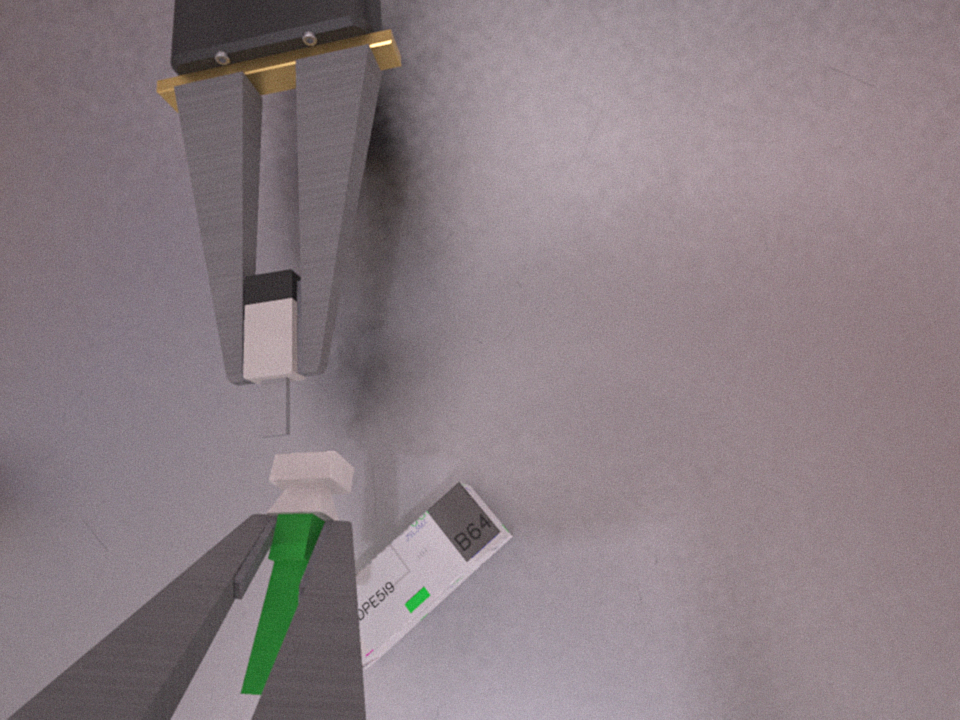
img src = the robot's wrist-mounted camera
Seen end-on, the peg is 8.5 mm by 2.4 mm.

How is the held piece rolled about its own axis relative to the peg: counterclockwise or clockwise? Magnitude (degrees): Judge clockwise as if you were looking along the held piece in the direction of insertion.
4° counterclockwise
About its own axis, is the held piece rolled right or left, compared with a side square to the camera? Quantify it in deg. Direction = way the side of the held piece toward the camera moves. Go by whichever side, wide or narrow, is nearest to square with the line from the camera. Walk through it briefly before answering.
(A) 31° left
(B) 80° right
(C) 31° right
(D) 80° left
Across its leading end, its midline runs from (285, 462) to (346, 459)
Square to the camera, that would run from (281, 455) to (348, 466)
So it's rolled about 31° left
Answer: A
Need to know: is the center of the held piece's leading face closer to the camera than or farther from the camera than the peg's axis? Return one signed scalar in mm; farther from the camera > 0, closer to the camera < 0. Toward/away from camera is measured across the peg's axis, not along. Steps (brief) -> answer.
Leading end at (315, 461), peg at (275, 436)
Gap along the axis ≈ 9.2 mm
Pushed straight on, it lands at (315, 431)
Its miss has a component of 3.4 px closer to the camera
Scale that way ≈ 0.59 px/mm
Offset = 3.4 / 0.59 = 5.8 mm
Answer: -5.8
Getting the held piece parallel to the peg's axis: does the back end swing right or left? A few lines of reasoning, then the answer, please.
Leading end at (315, 461)
50 mm back along its center line: (278, 642)
If it were straight, that would be at (317, 640)
The difference has a component of 40.1 px left
At about 3.92 px/mm, that's 40.1 / 3.92 = 10.2 mm
Its back end leans asin(10.2 / 50) = 12° that way, so its leading end points right
Answer: right
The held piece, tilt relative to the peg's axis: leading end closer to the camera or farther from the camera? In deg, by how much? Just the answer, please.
13° farther
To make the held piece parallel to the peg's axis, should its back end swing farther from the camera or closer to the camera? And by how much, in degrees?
13° farther
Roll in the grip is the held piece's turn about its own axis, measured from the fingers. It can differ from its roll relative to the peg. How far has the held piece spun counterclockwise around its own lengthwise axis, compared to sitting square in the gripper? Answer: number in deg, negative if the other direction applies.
21
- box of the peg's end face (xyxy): [260, 433, 289, 438]
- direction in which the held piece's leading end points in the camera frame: [0.05, -0.85, 0.52]
